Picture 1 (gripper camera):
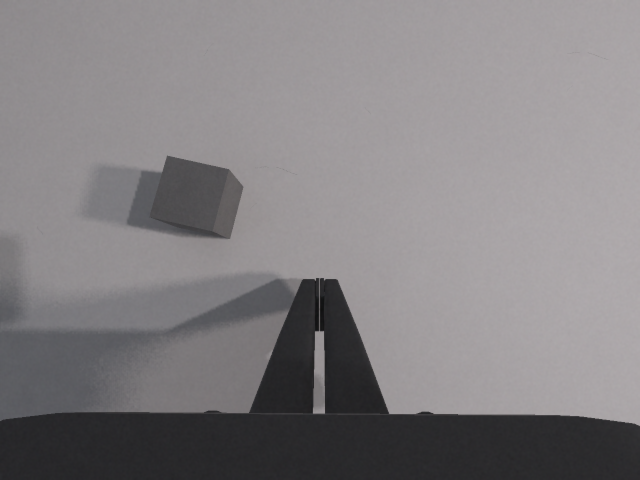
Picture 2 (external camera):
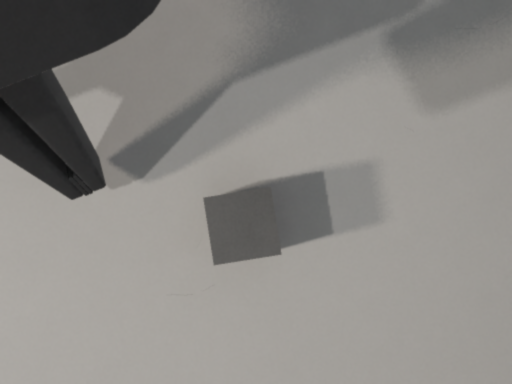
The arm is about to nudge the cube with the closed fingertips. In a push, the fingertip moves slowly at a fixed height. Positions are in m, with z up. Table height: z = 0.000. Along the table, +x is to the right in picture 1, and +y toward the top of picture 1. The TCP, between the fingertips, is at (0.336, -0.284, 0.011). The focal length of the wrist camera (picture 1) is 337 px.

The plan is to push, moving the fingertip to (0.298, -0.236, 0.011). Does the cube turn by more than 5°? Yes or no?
Yes

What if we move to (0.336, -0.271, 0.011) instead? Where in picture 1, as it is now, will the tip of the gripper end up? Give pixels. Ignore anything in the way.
(319, 261)
